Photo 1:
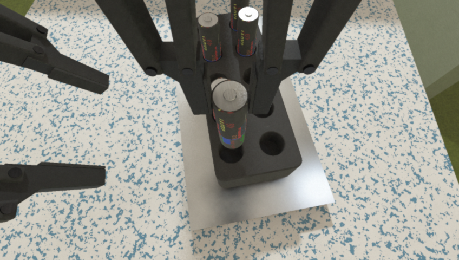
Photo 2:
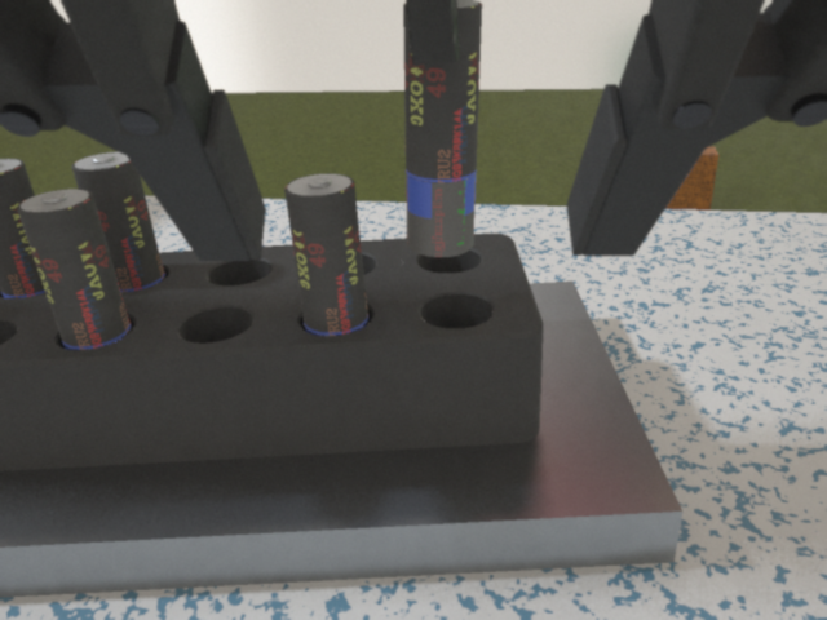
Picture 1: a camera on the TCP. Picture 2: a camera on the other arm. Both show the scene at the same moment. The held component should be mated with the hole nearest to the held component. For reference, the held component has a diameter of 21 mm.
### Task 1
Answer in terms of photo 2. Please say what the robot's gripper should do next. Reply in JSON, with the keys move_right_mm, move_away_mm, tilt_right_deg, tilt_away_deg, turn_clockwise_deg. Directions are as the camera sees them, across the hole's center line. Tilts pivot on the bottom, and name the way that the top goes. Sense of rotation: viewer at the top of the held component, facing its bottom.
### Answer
{"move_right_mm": 4.5, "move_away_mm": -1.8, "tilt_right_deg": -3, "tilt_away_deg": 1, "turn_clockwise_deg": 0}
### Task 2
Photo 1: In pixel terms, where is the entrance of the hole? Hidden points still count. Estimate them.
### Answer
[231, 150]
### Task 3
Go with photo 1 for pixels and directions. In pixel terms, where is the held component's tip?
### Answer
[232, 136]
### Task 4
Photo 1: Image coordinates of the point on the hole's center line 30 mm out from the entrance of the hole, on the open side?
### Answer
[230, 139]
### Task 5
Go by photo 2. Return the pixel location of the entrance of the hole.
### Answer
[456, 309]
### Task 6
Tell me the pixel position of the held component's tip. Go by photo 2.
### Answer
[440, 243]
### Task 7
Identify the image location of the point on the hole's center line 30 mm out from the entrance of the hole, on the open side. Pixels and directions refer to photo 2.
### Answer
[454, 223]
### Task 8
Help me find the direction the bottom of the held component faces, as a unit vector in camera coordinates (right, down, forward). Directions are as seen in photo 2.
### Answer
[0.01, 0.86, 0.50]
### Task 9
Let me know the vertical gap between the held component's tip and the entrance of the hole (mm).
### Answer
22.9 mm
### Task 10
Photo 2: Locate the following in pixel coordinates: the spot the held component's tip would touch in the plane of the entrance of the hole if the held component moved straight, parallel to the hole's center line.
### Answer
[442, 307]
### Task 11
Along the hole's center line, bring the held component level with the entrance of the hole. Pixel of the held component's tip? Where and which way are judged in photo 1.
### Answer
[232, 145]
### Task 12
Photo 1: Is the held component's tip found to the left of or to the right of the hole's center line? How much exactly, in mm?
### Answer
right, 1.2 mm
